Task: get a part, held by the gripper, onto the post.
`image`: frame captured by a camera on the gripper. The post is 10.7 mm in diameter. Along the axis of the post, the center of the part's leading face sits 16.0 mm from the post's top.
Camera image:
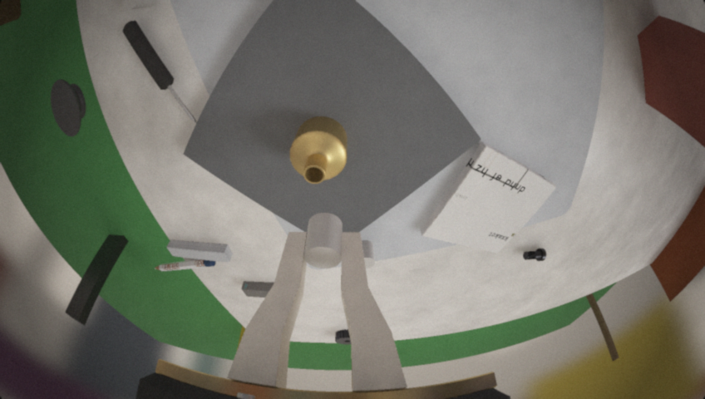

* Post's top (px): x=314, y=175
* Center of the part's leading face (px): x=325, y=224
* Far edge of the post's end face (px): x=313, y=184
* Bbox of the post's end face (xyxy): [303, 165, 325, 184]
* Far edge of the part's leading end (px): x=323, y=234
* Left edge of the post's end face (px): x=303, y=173
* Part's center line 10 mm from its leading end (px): x=324, y=240
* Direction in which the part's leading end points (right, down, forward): [-0.02, -0.66, 0.75]
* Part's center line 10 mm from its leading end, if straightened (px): x=323, y=240
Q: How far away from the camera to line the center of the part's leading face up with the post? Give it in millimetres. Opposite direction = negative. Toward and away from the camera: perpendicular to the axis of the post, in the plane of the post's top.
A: -15
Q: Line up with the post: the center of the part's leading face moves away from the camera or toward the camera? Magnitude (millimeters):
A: 15 mm toward
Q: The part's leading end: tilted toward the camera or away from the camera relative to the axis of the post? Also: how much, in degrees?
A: 1° toward
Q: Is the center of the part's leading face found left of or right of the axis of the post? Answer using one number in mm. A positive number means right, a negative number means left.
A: 8
